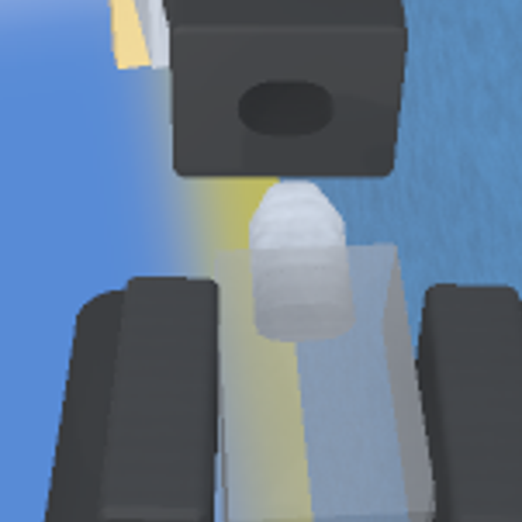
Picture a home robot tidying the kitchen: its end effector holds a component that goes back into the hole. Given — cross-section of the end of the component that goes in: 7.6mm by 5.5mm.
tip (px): [292, 193]
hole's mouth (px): [286, 109]
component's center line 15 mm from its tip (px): [308, 357]
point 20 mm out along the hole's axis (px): [293, 282]
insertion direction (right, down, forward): [-0.01, -0.65, 0.76]
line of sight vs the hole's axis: 42 degrees
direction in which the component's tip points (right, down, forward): [-0.06, -0.75, 0.66]
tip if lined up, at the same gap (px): [290, 207]
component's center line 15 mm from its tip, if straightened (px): [299, 341]
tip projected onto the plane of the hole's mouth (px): [288, 94]
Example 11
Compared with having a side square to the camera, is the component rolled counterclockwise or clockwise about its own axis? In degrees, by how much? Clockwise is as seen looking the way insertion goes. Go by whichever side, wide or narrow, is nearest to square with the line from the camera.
6 degrees clockwise
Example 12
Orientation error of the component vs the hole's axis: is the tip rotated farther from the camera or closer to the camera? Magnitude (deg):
8 degrees closer
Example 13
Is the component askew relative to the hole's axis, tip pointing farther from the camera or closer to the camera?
closer
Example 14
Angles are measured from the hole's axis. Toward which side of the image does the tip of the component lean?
Left
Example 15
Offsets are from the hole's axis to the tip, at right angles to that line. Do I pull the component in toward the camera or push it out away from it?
Push it out away from the camera, 1.7 mm.
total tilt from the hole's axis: 9 degrees
